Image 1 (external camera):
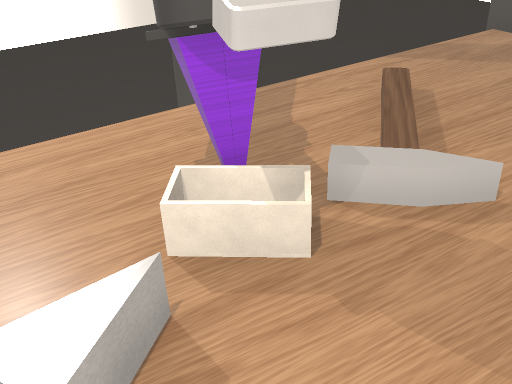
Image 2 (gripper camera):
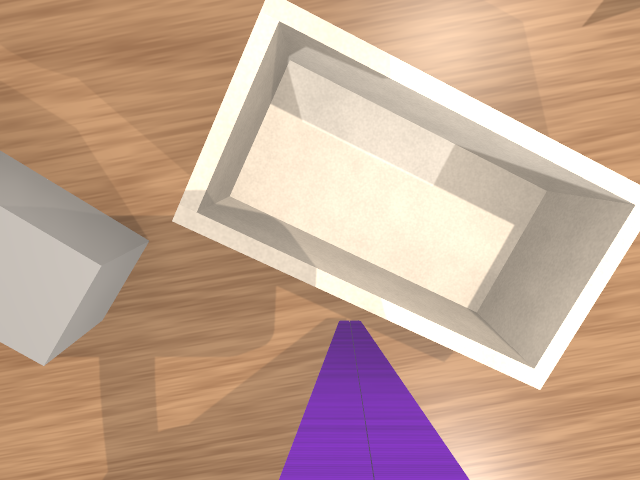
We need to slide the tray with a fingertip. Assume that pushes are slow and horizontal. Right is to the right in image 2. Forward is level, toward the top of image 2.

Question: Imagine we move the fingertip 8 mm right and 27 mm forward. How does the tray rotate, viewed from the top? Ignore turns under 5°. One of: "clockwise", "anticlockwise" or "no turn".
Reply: no turn

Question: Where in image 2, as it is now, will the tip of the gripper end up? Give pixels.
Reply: [380, 235]

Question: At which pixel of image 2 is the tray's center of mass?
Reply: [396, 197]

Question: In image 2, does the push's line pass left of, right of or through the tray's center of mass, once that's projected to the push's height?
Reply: Through it

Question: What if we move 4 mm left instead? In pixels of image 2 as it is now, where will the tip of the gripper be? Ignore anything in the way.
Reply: [335, 324]

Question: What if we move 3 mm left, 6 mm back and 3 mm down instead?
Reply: [338, 341]

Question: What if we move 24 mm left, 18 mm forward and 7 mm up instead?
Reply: [265, 272]

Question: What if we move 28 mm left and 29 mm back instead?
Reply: [258, 413]
